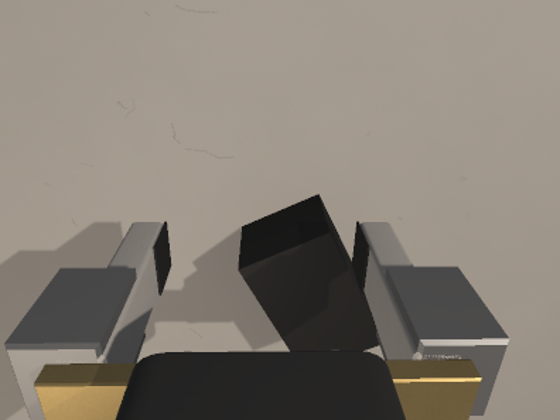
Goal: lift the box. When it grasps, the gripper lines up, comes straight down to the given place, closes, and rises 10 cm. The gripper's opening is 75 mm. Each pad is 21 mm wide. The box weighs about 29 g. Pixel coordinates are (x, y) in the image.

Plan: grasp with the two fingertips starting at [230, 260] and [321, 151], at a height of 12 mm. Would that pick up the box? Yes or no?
No
